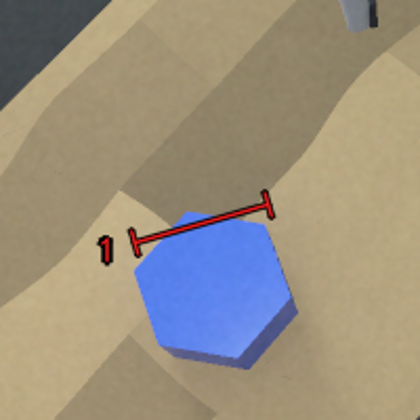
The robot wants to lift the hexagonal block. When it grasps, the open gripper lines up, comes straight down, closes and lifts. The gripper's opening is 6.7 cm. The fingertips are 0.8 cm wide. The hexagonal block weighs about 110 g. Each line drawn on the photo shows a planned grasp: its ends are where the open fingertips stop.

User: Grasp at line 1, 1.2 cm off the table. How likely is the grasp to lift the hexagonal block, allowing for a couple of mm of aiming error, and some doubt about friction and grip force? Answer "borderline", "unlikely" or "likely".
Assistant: unlikely
